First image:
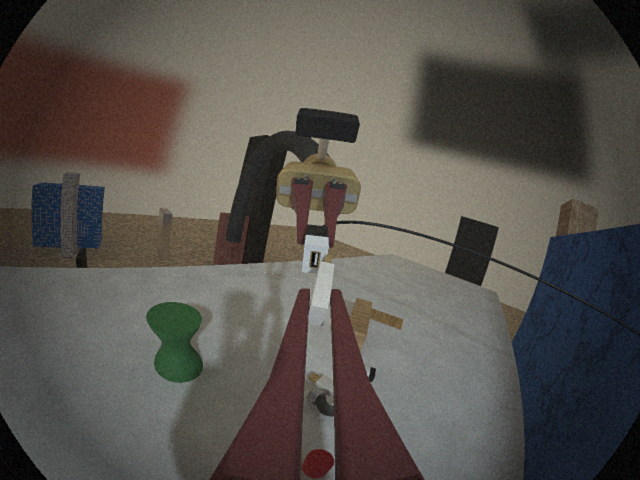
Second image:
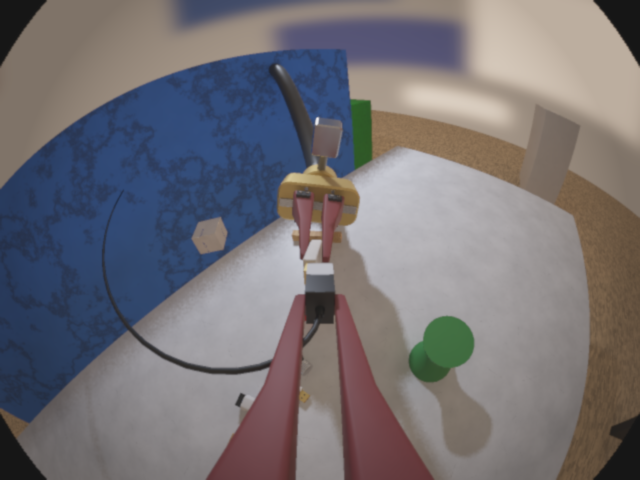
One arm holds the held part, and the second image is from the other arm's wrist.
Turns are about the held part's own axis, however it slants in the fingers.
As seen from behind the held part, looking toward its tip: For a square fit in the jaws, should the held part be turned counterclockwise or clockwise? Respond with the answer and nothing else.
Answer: counterclockwise

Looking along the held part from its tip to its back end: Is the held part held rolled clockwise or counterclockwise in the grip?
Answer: counterclockwise

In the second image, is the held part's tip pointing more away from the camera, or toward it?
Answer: toward

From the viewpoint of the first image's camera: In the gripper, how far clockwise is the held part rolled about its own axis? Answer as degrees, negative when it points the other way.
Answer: 9

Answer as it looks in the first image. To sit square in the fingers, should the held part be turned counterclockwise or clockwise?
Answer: counterclockwise
